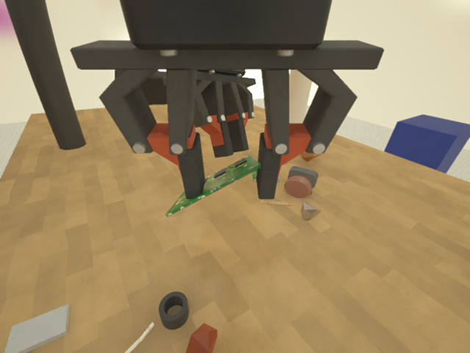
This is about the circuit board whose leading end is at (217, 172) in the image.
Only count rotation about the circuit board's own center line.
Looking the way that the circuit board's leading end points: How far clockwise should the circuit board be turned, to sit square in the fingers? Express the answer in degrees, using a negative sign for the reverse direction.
28
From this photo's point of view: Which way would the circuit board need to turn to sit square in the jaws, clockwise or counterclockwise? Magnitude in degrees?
28° clockwise
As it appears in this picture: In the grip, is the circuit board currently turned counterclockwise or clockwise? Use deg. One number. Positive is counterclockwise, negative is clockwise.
28
